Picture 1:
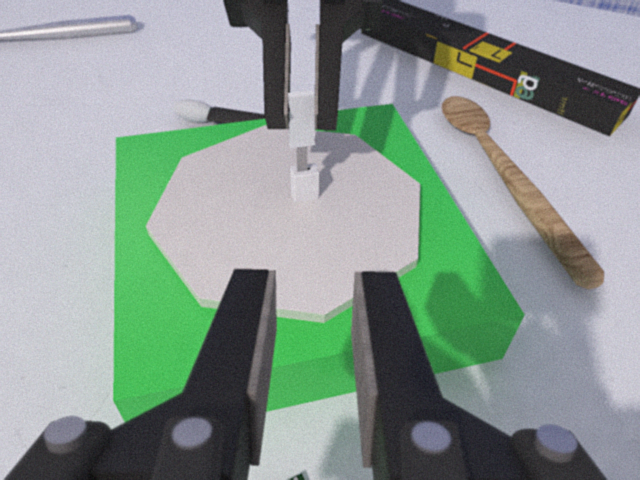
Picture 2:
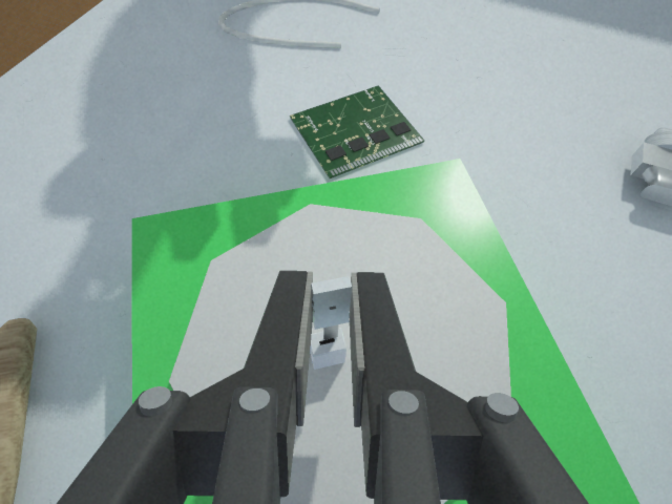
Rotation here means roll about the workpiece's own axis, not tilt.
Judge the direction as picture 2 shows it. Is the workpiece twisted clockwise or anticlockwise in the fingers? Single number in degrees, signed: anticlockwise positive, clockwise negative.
13

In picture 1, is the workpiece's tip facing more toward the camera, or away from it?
Away
